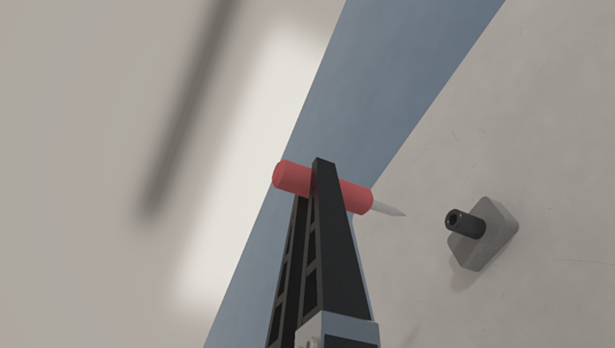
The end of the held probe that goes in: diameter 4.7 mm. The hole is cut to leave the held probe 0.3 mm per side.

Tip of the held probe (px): x=405, y=215
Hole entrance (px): x=452, y=219
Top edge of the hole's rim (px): x=454, y=214
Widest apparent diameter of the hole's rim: 11 px
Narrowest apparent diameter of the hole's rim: 8 px
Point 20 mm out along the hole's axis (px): x=417, y=206
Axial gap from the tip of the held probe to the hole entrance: 19.5 mm
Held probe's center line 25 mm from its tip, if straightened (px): x=360, y=199
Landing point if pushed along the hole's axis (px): x=438, y=227
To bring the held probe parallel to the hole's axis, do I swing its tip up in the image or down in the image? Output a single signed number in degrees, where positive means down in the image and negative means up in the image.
1
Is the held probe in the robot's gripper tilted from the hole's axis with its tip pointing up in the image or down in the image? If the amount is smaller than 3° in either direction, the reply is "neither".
neither
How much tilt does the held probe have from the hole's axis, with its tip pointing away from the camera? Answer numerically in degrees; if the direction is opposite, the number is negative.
0
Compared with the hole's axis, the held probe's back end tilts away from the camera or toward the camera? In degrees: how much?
0°
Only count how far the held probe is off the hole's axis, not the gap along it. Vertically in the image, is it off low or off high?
Low
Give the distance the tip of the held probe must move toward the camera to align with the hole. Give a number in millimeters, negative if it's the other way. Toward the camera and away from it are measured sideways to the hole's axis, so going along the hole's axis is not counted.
7.2
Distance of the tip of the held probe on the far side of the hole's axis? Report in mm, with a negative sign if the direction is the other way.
7.2
